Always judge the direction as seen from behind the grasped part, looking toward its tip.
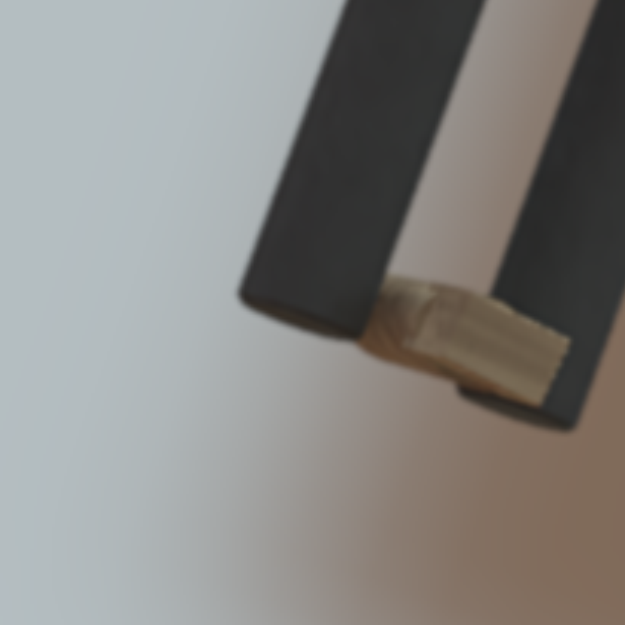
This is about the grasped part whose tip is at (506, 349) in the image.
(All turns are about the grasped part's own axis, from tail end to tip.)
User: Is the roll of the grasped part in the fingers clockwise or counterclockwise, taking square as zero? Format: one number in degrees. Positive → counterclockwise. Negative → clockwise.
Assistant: 3
